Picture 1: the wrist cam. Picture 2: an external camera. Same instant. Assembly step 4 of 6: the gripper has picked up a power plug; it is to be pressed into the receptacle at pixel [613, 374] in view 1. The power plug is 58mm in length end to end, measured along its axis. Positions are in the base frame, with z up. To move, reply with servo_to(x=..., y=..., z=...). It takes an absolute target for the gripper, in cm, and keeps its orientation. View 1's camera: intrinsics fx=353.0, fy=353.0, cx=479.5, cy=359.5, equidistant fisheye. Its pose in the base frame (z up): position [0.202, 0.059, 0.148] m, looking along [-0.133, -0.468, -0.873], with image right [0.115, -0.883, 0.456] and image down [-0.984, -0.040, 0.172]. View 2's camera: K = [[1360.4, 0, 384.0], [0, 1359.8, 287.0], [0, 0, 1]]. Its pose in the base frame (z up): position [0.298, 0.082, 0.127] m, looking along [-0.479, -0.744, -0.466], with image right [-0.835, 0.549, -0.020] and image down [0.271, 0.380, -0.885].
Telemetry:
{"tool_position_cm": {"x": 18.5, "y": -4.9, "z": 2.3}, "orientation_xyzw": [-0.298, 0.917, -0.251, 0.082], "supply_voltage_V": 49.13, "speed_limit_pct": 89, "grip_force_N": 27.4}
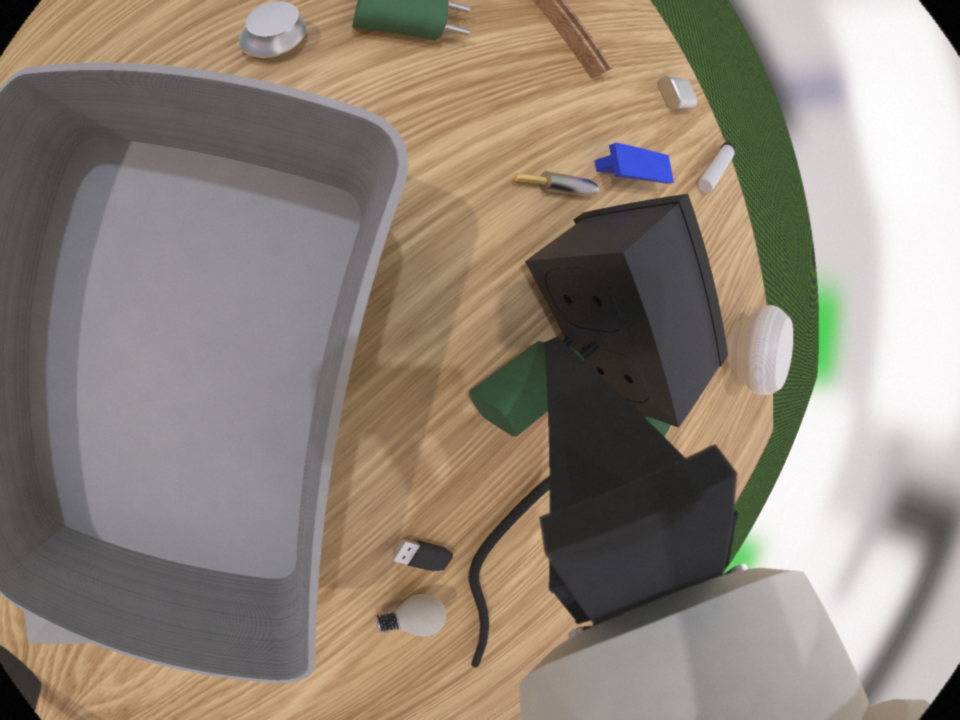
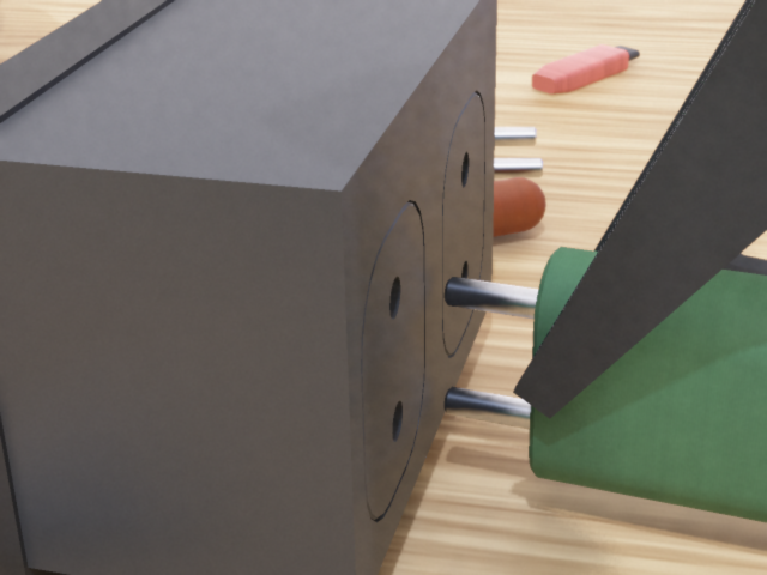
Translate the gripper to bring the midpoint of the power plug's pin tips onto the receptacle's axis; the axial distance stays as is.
servo_to(x=17.0, y=-6.2, z=3.4)
